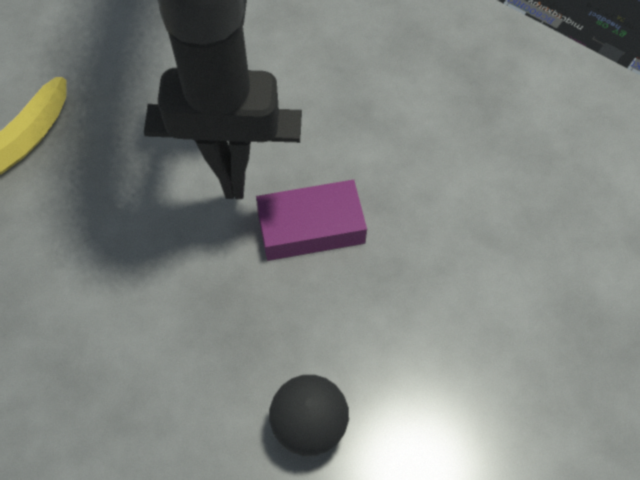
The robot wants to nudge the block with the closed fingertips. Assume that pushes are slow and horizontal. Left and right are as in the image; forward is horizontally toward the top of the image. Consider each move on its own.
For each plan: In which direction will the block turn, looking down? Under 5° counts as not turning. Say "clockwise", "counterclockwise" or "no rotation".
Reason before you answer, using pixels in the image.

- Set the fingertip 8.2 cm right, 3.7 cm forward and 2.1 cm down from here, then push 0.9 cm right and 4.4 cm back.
Center of mass: (310, 220)
Path: (343, 160) to (356, 209)
Looking along the push, its line passes 3.6 cm left of the center of mass.
Pushing on the left turns it clockwise.
Answer: clockwise

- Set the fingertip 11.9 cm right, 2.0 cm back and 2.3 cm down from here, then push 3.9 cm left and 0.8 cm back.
Center of mass: (310, 220)
Path: (393, 225) to (341, 234)
Looking along the push, its line passes 1.5 cm left of the center of mass.
Pushing on the left turns it clockwise.
Answer: clockwise
